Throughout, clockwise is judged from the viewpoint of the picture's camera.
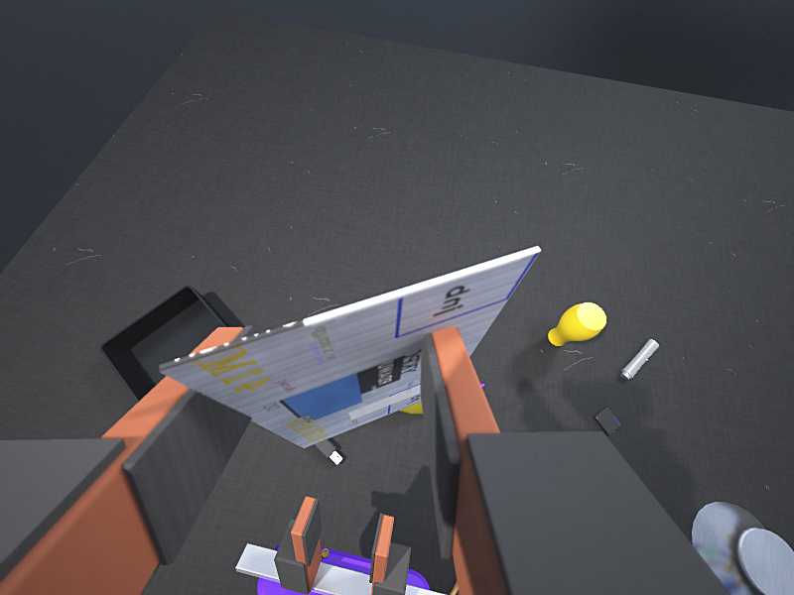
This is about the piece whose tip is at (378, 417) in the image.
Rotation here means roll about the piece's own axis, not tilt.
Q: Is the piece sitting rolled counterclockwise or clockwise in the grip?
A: Counterclockwise

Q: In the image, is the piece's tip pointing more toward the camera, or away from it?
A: Away
